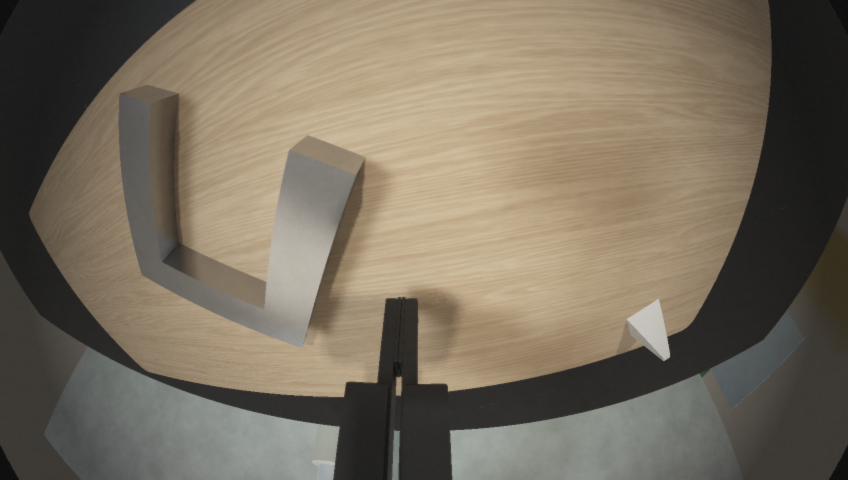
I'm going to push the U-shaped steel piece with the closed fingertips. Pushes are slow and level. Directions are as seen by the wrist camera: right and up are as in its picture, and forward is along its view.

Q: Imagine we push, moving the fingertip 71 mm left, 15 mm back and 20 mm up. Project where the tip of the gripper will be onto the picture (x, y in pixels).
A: [252, 265]

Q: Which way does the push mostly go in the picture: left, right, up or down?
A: left

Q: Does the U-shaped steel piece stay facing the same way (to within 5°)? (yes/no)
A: yes
